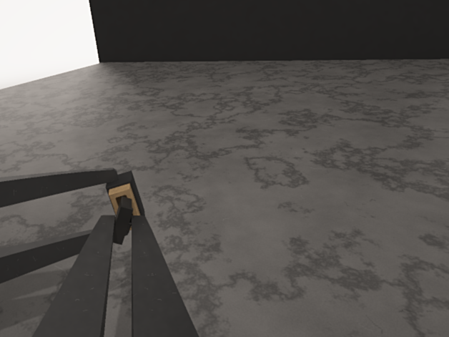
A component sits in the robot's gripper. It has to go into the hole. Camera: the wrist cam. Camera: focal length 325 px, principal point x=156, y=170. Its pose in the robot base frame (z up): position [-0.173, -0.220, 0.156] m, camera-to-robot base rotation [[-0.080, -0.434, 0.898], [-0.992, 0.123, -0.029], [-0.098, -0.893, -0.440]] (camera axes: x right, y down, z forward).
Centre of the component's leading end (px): x=122, y=212
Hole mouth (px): x=125, y=211
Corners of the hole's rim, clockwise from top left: x=115, y=197, x=126, y=194, x=136, y=224, x=125, y=227
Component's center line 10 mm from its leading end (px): x=121, y=221
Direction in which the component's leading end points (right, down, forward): [-0.08, -0.27, 0.96]
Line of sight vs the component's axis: 23 deg
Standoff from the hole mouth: 0.7 mm
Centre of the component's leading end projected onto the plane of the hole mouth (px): x=122, y=211

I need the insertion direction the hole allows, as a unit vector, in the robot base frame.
[0.99, 0.02, -0.17]

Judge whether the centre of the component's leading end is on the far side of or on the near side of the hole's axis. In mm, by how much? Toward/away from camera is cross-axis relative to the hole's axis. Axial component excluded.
Far side, 0.3 mm

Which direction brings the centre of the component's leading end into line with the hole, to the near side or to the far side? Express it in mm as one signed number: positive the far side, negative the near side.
-0.3

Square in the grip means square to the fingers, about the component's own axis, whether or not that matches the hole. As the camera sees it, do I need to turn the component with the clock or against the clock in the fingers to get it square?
against

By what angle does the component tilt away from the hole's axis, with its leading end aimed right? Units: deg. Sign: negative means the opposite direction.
0

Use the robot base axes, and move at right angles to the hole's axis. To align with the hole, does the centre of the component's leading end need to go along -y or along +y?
-y

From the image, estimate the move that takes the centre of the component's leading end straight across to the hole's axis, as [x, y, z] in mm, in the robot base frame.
[0.0, -1.7, -0.1]

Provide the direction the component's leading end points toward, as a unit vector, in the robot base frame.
[0.99, 0.02, -0.17]

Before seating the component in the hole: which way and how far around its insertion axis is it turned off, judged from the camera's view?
clockwise 34°
